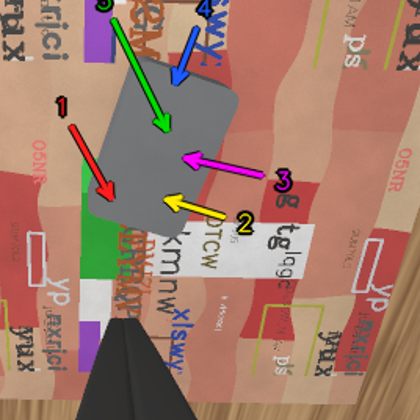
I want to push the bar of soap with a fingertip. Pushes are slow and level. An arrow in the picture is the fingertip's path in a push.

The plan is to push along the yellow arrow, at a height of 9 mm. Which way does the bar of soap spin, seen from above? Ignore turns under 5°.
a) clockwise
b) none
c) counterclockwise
a
